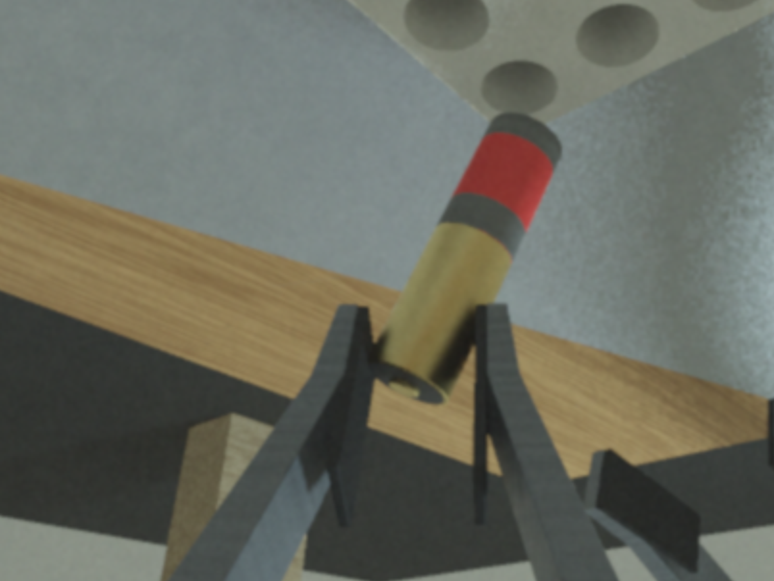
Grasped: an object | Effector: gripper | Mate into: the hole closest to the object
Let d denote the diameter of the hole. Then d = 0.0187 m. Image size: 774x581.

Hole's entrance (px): (519, 88)
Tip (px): (526, 139)
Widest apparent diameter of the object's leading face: 79 px
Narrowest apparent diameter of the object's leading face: 45 px
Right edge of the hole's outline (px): (558, 87)
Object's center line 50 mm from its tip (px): (436, 320)
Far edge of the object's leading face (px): (527, 162)
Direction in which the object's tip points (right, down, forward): [0.38, -0.82, 0.42]
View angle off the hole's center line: 47°
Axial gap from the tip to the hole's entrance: 15.2 mm
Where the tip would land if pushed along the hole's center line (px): (524, 90)
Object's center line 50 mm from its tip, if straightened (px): (532, 332)
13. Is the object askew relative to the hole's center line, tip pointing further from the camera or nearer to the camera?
Nearer
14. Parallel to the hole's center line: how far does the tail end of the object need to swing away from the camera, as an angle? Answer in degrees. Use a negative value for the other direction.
-2
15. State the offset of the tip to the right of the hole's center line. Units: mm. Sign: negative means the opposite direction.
1.2
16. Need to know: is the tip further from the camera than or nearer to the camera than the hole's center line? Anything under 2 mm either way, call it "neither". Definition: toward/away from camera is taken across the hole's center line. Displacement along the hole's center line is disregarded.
neither
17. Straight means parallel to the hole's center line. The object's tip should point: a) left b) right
a
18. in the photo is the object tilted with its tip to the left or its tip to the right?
right
